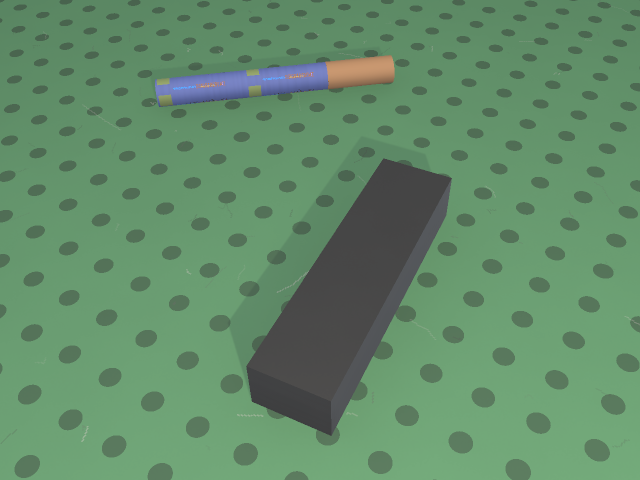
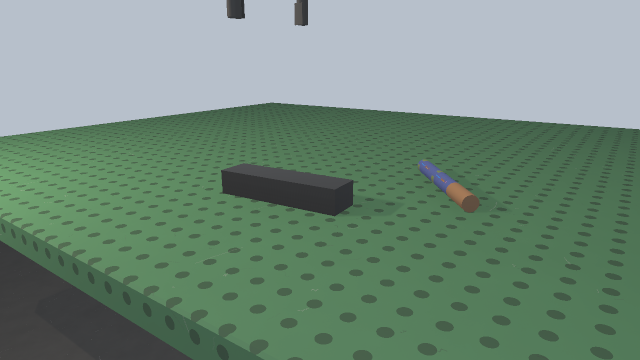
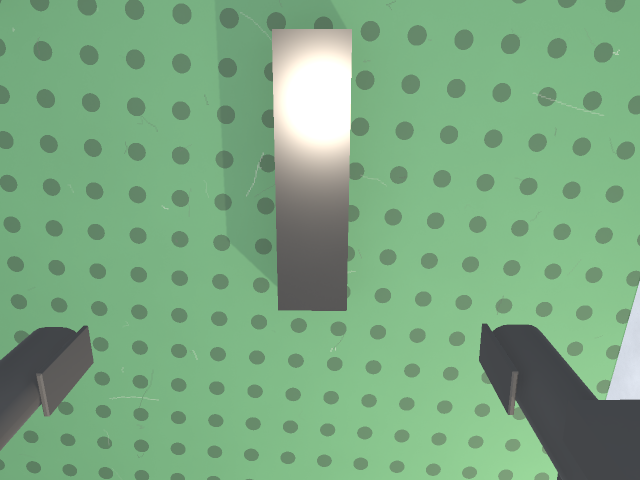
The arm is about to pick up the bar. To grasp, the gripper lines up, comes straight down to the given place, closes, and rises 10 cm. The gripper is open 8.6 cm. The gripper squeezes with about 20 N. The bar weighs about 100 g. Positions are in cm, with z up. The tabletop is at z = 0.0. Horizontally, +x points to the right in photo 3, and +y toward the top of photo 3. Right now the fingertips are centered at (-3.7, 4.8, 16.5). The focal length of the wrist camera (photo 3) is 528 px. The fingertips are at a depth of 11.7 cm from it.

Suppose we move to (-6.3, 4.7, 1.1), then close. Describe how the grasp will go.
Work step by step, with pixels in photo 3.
Open fingertips: (170, 199) and (341, 197)
Their height above the table: 1.1 cm
Way in: a finger hits the bar at (348, 210).
Answer: A finger hits the bar on the way in.

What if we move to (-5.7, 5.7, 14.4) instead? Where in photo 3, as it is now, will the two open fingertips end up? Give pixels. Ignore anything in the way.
(41, 272) and (378, 270)

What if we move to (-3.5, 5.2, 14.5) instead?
(130, 292) and (466, 290)

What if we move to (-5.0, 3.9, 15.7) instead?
(57, 362) and (412, 360)
